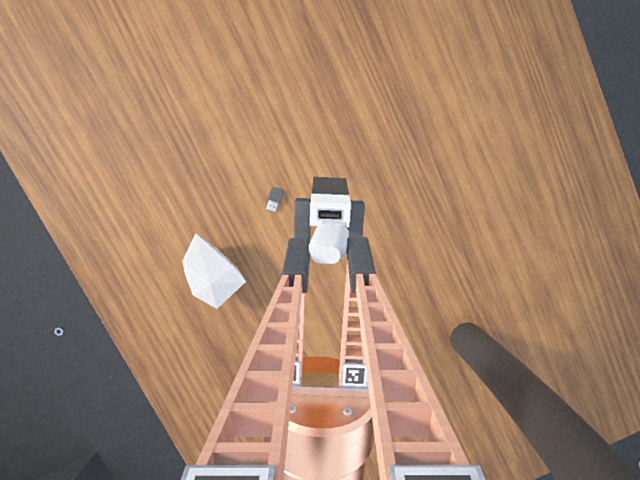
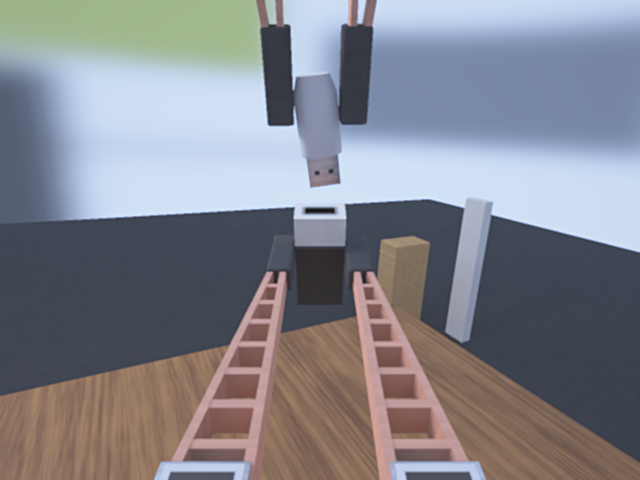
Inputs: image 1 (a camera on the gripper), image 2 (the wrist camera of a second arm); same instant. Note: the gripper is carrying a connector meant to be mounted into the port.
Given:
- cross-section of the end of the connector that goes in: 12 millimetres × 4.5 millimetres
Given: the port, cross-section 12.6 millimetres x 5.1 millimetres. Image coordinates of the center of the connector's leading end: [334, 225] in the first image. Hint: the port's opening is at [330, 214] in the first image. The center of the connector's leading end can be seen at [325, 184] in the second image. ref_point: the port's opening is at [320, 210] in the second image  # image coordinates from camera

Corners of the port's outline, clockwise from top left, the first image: [318, 209], [342, 210], [341, 219], [317, 218]
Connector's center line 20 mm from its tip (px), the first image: [330, 238]
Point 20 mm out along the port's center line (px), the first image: [330, 230]
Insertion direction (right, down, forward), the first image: [0.01, -0.43, 0.90]
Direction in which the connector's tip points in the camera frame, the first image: [0.12, -0.33, 0.93]
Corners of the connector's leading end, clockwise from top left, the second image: [309, 184], [339, 180], [341, 184], [310, 188]
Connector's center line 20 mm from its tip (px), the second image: [319, 132]
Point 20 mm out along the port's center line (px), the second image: [320, 165]
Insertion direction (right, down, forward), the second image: [0.00, 0.82, 0.57]
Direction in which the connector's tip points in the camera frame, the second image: [0.12, 0.87, 0.48]
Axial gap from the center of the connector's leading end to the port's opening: 12 mm
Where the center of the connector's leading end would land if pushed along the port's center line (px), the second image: [325, 211]
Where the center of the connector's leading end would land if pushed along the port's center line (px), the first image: [333, 216]
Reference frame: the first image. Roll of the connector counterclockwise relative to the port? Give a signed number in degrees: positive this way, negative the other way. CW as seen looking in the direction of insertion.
4
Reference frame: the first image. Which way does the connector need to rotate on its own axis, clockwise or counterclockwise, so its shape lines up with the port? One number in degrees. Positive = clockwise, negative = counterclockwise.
4
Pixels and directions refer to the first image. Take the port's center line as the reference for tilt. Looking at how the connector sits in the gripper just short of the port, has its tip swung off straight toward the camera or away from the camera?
Its tip has swung 6° away from the camera.
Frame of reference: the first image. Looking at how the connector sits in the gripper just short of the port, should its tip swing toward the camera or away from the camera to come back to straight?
Its tip should swing 6° toward the camera.
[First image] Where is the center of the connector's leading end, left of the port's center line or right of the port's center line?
Right
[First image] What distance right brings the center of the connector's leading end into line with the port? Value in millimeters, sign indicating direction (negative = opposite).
-2
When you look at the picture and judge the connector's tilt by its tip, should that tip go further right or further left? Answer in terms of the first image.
The tip should go further left.
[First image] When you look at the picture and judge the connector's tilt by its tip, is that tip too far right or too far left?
The tip is too far right.
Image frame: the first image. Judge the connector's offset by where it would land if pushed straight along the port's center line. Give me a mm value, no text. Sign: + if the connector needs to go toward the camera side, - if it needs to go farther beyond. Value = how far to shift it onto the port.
1
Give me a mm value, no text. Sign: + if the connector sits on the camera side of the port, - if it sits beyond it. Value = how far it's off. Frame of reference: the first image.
-1
